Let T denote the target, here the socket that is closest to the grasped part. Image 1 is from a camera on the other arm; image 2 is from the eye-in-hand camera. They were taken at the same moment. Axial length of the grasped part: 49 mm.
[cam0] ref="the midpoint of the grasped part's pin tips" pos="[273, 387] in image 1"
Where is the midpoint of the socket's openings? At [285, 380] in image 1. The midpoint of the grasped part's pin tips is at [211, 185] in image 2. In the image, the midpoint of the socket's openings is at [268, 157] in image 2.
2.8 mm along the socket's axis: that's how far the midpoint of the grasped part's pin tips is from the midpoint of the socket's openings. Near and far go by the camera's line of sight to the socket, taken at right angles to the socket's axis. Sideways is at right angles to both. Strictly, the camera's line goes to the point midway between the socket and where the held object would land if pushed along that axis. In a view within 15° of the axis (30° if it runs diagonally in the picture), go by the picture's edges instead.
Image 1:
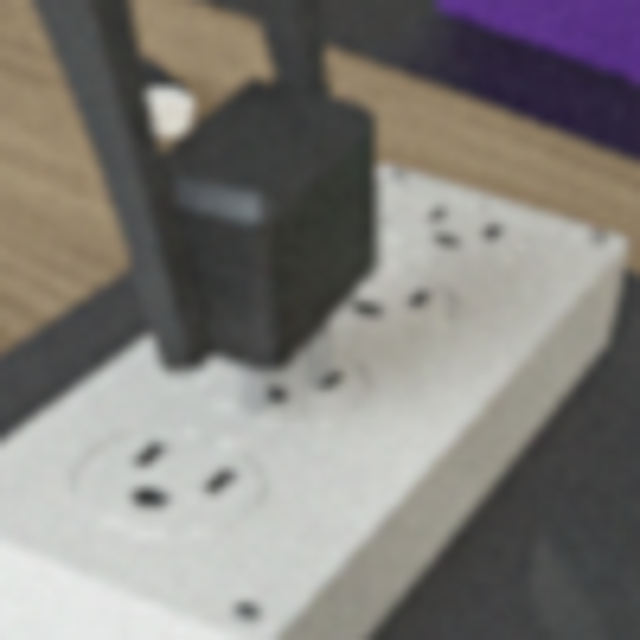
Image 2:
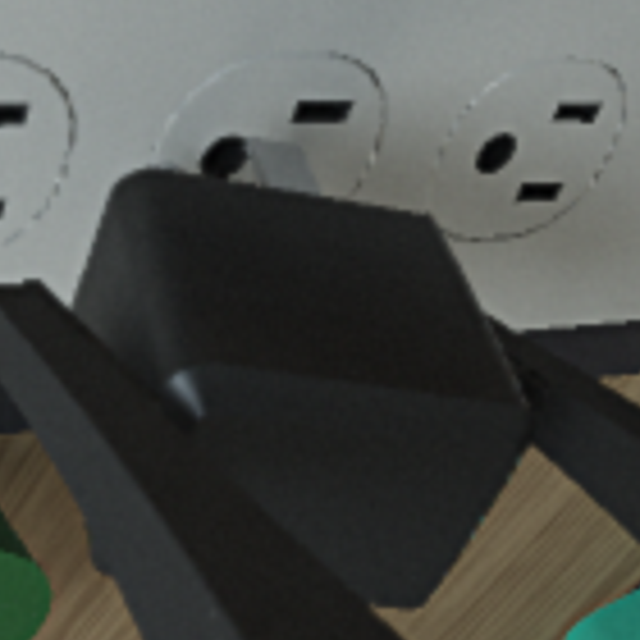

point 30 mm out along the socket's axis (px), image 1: [306, 222]
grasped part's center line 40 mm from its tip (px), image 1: [259, 184]
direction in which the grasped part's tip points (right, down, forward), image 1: [0.13, 0.74, 0.66]
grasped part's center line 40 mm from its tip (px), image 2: [300, 444]
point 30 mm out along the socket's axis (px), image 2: [386, 350]
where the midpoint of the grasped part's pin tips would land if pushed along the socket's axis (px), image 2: [202, 169]
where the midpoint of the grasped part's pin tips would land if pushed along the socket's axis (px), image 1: [271, 402]
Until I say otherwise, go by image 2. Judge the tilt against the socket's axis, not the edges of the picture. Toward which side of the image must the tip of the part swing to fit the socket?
Left
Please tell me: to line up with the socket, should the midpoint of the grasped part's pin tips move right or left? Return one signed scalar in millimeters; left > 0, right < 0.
-7
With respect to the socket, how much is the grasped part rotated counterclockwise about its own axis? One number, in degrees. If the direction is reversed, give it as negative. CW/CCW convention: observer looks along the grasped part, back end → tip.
-3
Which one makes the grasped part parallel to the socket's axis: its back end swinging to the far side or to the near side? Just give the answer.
far side
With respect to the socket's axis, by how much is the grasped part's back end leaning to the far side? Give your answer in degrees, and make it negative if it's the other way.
-12
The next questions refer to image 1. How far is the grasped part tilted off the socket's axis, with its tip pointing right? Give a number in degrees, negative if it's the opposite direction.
9
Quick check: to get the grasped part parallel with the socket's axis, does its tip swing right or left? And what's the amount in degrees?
left, 9°
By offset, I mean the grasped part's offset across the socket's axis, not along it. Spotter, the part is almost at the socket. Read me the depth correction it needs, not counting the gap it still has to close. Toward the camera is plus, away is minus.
-8 mm
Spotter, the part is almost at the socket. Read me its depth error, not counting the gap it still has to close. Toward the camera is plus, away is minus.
+8 mm
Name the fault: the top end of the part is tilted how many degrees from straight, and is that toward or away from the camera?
10 degrees toward the camera
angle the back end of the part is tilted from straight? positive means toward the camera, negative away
+10°
